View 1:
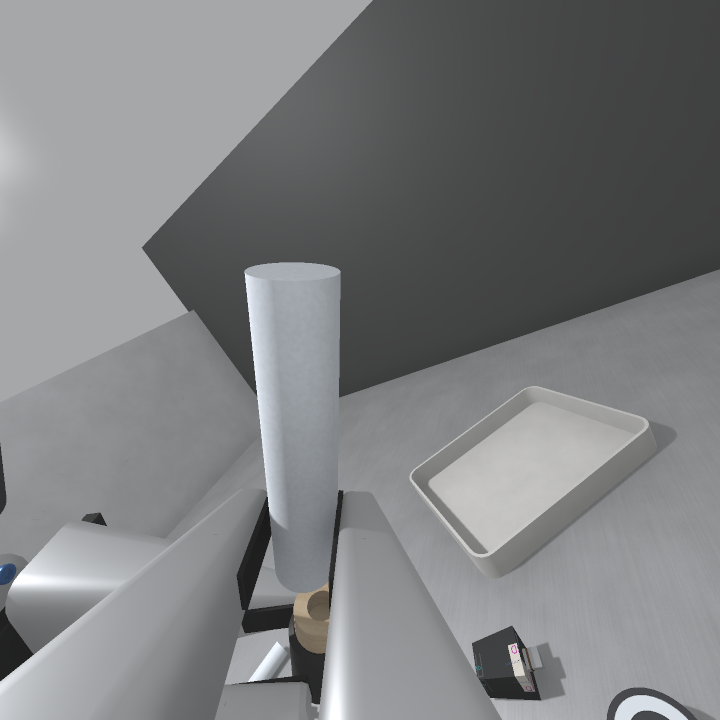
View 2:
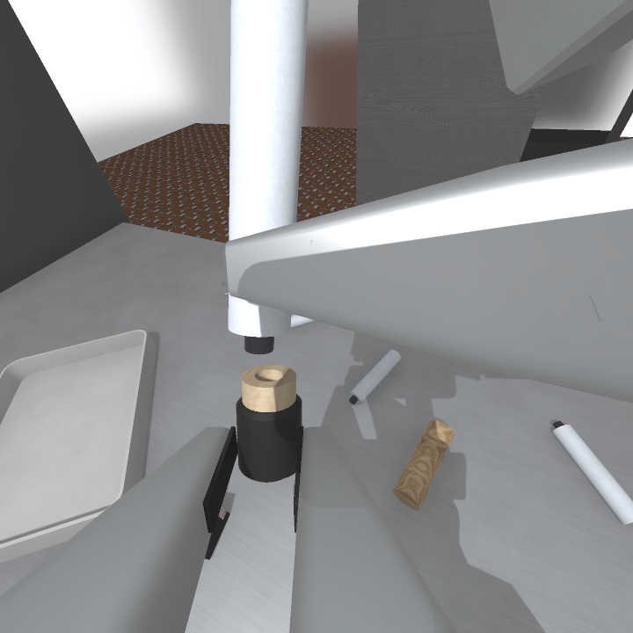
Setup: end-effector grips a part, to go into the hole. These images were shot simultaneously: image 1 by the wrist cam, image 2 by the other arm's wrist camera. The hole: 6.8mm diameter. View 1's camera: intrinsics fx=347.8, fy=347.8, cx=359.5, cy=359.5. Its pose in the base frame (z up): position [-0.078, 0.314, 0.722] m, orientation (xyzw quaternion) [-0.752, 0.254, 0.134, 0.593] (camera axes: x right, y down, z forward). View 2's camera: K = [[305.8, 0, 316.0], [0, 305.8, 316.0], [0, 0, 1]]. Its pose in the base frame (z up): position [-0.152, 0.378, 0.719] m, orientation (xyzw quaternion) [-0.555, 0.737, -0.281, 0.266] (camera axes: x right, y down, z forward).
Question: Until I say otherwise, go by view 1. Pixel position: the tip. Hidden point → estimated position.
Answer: (306, 576)
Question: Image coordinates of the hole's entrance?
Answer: (321, 605)
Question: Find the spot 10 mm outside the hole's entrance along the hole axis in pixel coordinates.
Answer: (321, 575)
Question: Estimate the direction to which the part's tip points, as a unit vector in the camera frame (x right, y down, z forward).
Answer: [-0.04, 0.90, 0.42]
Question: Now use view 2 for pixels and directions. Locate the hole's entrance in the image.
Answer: (269, 375)
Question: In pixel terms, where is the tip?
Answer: (259, 349)
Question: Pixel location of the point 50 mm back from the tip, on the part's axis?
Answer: (267, 93)
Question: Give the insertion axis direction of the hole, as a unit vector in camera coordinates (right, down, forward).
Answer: [-0.02, 0.97, 0.23]
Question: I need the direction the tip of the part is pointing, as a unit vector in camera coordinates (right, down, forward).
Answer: [-0.07, 0.97, 0.22]
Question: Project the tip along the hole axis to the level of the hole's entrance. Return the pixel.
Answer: (259, 381)
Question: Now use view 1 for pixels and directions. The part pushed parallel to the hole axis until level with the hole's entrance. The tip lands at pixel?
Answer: (308, 598)
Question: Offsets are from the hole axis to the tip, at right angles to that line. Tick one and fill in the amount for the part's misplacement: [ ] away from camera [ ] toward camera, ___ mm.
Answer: Away from camera, 2 mm
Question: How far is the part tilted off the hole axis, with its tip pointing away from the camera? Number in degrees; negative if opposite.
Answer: 3
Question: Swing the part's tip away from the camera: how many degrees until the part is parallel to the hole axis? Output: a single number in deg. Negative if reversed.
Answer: -3
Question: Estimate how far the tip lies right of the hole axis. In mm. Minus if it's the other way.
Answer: -3
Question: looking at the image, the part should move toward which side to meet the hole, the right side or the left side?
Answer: the right side
